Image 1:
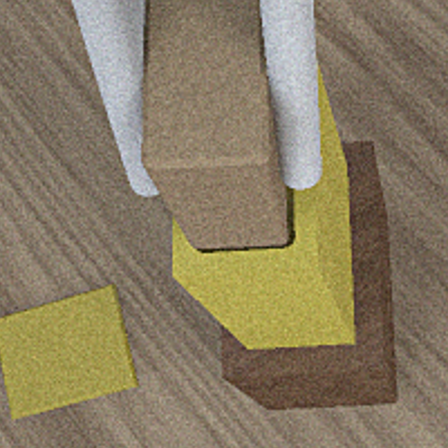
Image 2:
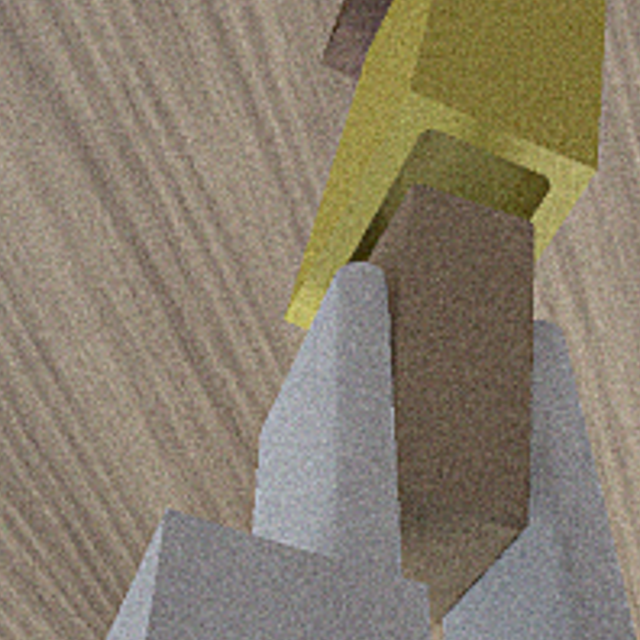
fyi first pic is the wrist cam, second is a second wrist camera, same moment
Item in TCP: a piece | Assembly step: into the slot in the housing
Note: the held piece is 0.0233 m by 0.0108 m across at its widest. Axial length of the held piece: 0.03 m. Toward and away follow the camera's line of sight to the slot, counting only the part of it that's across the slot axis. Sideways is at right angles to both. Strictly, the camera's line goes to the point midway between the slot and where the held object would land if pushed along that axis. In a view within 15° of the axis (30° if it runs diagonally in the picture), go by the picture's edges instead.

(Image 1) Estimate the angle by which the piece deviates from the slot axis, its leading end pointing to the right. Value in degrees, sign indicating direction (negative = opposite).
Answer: -4

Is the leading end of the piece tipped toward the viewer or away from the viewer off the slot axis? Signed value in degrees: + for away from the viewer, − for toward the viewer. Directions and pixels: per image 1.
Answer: 5

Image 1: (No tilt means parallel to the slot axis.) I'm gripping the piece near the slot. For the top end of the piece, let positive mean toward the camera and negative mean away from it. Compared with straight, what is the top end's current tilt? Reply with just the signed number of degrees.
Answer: 5

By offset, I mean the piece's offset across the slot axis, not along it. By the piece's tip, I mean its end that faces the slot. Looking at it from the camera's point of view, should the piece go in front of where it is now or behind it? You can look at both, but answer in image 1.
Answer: behind

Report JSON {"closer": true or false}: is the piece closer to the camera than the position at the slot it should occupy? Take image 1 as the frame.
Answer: {"closer": true}

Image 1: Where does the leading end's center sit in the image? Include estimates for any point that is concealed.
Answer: (237, 149)

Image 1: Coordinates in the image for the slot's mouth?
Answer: (243, 151)

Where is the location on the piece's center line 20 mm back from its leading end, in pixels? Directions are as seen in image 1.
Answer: (216, 81)

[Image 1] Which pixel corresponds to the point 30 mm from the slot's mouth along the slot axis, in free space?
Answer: (180, 32)

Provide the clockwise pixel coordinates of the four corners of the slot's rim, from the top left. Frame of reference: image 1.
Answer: (195, 63), (290, 55), (295, 247), (193, 253)

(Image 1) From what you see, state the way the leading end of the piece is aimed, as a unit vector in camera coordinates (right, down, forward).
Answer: [0.04, 0.33, 0.94]

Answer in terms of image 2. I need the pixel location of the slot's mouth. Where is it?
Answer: (431, 251)

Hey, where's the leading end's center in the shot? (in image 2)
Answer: (420, 287)

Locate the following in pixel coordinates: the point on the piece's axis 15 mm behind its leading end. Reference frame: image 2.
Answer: (407, 425)

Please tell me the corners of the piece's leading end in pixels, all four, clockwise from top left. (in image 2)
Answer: (418, 183), (528, 221), (422, 377), (322, 345)

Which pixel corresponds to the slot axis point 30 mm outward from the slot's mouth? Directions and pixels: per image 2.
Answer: (374, 517)

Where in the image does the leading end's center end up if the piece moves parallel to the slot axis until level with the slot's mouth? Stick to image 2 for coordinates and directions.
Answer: (426, 259)

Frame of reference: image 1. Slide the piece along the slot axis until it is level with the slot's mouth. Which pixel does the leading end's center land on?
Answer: (243, 160)
